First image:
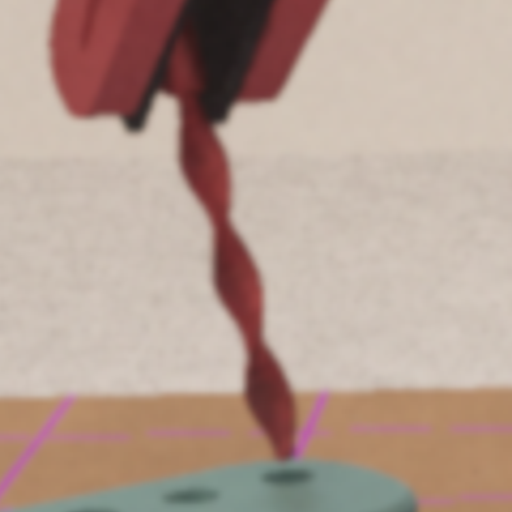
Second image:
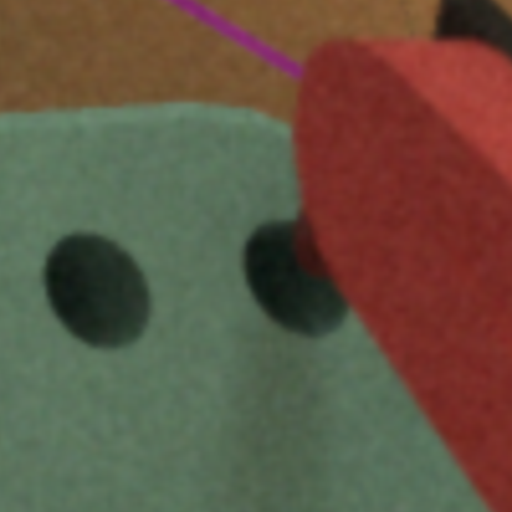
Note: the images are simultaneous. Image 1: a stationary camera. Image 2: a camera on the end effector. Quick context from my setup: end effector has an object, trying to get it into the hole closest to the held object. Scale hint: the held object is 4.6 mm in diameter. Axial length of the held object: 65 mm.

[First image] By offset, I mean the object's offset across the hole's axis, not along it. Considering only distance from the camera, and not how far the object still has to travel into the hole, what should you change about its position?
Move it closer to the camera
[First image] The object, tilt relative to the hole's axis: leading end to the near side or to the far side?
far side
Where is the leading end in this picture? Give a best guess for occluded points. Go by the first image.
(285, 453)
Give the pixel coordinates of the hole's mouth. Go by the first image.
(288, 476)
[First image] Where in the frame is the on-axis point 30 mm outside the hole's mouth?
(264, 162)
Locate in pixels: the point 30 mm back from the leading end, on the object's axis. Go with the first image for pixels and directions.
(201, 153)
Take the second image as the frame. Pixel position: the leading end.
(318, 228)
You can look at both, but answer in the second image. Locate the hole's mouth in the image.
(297, 277)
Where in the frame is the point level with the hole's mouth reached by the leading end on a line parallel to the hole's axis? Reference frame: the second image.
(302, 229)
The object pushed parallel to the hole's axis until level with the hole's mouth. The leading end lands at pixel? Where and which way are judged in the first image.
(286, 470)
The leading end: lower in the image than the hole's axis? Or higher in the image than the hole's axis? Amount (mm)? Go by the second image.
higher, 2.1 mm
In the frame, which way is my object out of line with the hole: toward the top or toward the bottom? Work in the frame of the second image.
top
